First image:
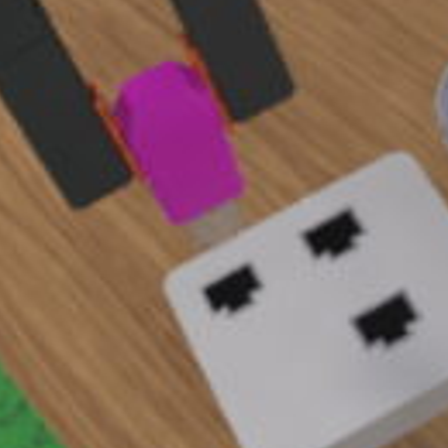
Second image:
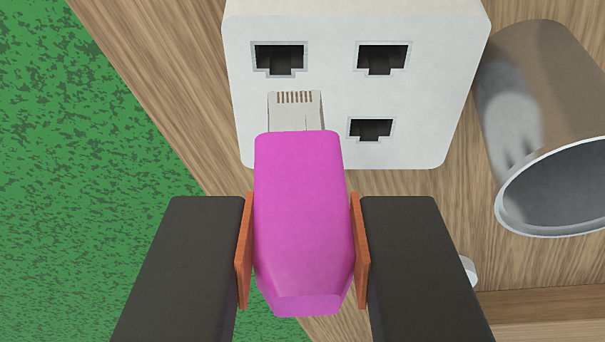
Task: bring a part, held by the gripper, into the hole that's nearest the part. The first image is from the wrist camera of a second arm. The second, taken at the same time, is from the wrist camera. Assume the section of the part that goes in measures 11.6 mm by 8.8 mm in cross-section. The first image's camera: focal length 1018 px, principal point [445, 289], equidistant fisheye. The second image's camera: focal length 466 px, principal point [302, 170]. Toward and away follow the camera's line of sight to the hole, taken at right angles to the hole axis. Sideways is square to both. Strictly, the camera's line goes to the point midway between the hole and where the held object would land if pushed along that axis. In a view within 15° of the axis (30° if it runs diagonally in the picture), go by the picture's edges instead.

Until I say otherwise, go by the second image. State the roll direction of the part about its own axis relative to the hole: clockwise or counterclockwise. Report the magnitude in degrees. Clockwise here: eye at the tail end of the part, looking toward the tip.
0°
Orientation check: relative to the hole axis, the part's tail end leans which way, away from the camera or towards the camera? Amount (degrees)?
Away, 1°
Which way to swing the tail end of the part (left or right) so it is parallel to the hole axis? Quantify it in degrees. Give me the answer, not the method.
Left, 3°
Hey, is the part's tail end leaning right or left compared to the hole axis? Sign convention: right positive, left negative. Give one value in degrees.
3
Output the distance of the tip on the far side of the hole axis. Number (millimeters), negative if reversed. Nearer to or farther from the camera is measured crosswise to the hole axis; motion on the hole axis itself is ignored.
-3
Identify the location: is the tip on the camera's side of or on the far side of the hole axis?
Camera's side
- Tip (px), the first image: [216, 226]
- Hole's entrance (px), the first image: [231, 288]
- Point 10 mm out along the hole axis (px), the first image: [218, 267]
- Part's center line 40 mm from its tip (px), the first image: [165, 112]
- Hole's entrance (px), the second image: [279, 56]
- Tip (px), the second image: [294, 101]
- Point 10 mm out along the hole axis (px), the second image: [278, 81]
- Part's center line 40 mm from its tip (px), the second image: [304, 261]
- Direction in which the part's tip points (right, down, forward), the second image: [-0.05, -0.78, 0.63]
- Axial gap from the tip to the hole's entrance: 20 mm
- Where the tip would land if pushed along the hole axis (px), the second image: [295, 47]
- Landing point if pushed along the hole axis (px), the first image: [241, 270]
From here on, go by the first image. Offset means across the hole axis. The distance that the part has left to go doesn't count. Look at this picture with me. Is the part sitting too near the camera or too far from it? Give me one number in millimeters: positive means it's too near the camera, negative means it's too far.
-3 mm
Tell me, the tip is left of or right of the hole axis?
Right
